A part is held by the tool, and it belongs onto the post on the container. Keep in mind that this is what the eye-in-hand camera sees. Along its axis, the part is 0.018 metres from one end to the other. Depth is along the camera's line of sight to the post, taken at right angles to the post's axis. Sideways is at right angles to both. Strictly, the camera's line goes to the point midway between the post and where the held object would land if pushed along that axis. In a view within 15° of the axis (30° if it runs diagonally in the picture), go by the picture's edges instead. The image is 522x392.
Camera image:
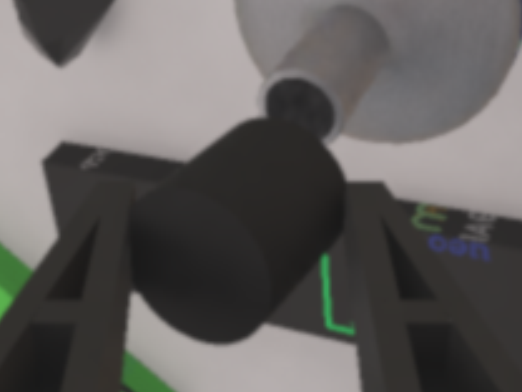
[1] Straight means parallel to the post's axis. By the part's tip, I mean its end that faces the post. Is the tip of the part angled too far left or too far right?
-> Too far right

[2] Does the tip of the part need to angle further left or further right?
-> Further left

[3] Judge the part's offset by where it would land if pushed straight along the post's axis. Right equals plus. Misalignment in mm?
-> 3.3 mm

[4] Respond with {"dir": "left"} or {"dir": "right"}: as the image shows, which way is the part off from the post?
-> {"dir": "right"}

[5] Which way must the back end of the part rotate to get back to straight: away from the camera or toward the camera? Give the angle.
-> Away from the camera, 3°

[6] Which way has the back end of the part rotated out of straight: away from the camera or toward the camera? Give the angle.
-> Toward the camera, 3°

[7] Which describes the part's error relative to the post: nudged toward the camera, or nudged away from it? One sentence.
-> It's nudged toward the camera.

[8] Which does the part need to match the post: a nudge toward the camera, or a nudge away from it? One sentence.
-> It needs a nudge away from the camera.
